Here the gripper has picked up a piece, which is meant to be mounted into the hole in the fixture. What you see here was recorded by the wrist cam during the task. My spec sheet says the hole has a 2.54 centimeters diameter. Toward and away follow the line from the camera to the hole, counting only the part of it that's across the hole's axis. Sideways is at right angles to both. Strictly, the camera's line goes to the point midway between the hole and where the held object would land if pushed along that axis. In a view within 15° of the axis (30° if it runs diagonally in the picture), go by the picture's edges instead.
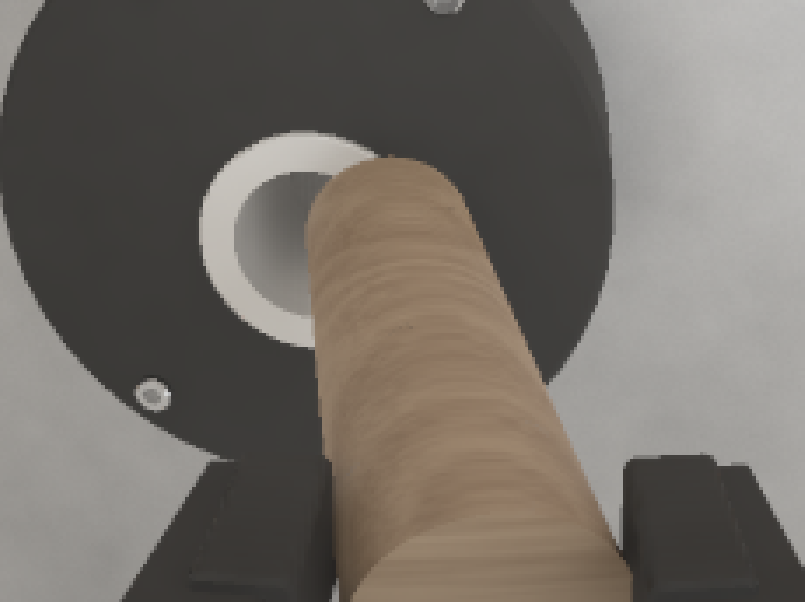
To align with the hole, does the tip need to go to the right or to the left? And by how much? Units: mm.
left, 10 mm
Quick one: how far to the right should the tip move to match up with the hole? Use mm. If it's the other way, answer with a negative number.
-10
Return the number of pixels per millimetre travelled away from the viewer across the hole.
5.6
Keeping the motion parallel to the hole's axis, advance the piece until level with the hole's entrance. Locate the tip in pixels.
(400, 205)
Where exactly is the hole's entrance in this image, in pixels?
(311, 246)
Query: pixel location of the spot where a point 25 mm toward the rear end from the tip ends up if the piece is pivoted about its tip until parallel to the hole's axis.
(359, 306)
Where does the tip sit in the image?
(388, 233)
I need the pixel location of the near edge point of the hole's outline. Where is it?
(342, 180)
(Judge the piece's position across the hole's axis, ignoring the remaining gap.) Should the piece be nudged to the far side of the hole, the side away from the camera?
Yes
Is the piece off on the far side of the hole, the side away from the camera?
No
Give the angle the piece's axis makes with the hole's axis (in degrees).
13.8°
